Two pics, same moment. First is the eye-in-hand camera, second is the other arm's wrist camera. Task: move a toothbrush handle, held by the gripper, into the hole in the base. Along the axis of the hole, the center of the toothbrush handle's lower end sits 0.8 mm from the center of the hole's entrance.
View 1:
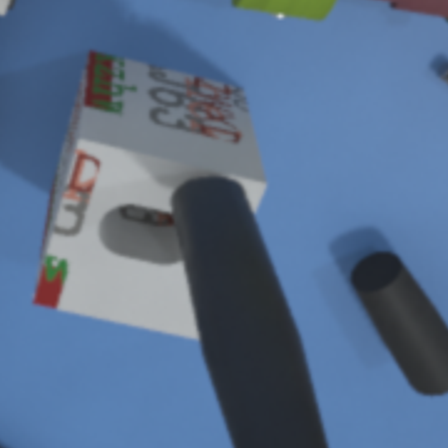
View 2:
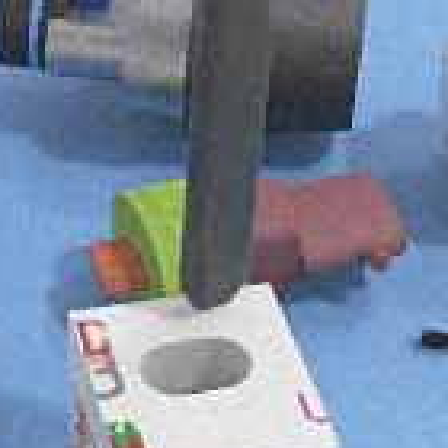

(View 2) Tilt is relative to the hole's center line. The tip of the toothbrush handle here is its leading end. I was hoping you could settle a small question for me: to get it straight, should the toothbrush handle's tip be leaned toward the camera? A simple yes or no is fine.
No
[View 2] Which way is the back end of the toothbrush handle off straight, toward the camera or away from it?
Away from the camera, by 6°.
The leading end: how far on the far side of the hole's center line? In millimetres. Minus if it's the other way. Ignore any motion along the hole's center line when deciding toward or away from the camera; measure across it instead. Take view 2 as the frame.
14.2
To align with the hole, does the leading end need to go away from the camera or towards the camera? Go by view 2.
Towards
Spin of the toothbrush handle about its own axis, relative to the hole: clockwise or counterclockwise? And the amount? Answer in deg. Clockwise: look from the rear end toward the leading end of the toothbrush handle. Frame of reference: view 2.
22° counterclockwise
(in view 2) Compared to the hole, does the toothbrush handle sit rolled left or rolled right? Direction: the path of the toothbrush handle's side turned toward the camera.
Right
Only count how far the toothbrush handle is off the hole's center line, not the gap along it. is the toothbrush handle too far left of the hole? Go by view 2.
no
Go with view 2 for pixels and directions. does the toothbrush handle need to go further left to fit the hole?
yes
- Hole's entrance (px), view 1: (147, 235)
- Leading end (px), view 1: (204, 186)
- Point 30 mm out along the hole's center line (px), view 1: (150, 359)
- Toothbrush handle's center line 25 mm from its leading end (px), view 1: (228, 269)
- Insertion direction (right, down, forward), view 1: [0.01, -0.48, 0.88]
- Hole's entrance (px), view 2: (195, 365)
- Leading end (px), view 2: (212, 300)
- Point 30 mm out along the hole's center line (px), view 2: (205, 215)
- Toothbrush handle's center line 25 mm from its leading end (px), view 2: (223, 167)
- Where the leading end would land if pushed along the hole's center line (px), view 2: (212, 303)
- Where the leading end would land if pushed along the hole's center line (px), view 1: (204, 183)
